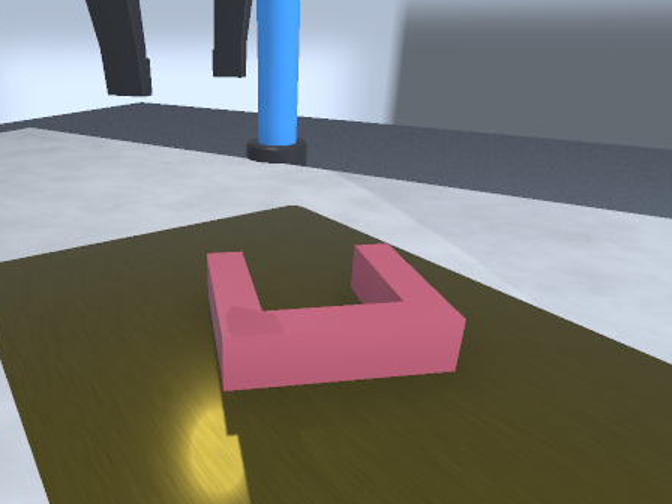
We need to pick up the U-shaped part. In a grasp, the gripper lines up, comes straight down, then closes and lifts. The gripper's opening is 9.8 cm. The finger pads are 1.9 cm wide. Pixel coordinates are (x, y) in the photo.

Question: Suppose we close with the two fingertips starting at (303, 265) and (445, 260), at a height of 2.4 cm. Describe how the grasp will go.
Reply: It's held firmly, and lifts cleanly.
